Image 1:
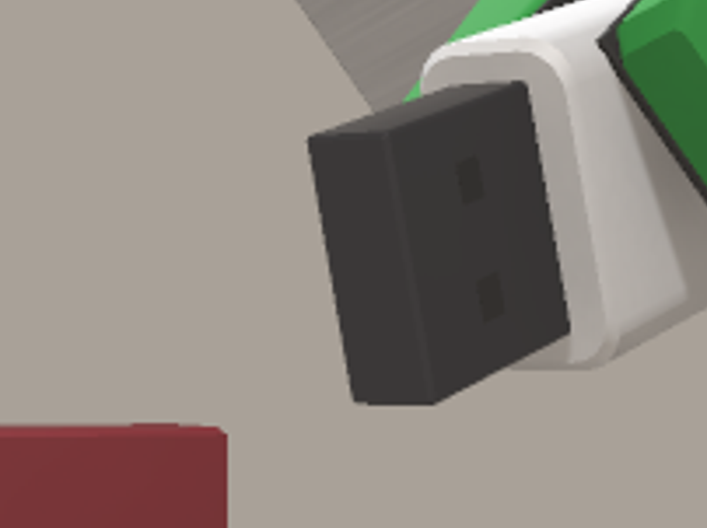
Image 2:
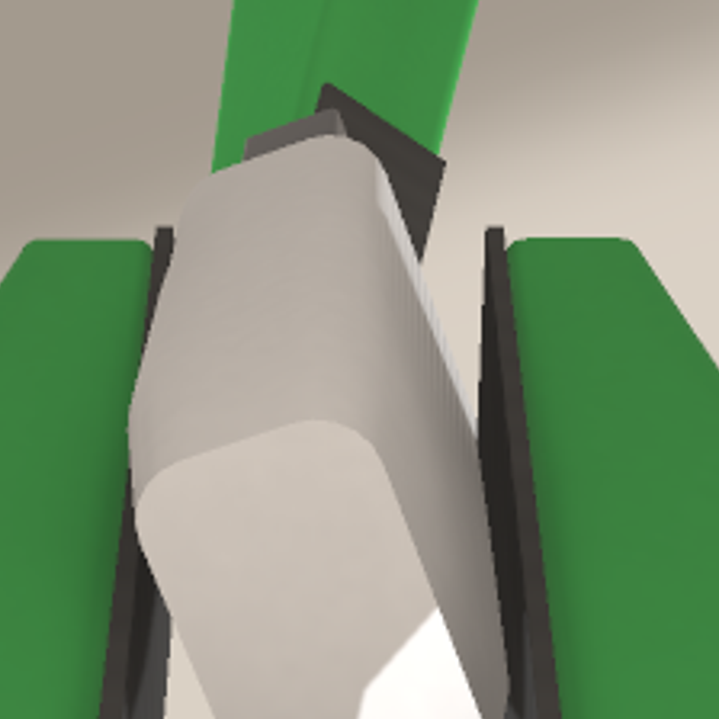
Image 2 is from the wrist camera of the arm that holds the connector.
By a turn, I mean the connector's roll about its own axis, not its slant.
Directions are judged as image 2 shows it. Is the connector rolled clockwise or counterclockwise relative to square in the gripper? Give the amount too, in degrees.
counterclockwise, 20°
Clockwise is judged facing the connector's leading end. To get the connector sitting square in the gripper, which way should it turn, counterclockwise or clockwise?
counterclockwise
